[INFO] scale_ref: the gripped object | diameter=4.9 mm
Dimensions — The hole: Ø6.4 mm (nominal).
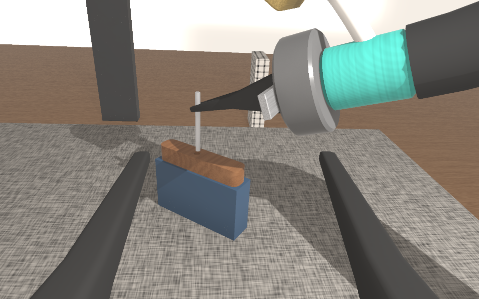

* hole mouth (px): (197, 153)
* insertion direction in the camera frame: [-0.05, 0.89, 0.45]
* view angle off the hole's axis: 62.6°
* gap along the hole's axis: 3 mm
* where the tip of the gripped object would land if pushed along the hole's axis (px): (197, 153)
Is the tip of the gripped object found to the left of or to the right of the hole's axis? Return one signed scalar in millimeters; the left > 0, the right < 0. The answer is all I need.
-1
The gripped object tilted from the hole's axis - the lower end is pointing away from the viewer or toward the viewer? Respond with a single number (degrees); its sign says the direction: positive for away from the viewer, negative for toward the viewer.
0.0
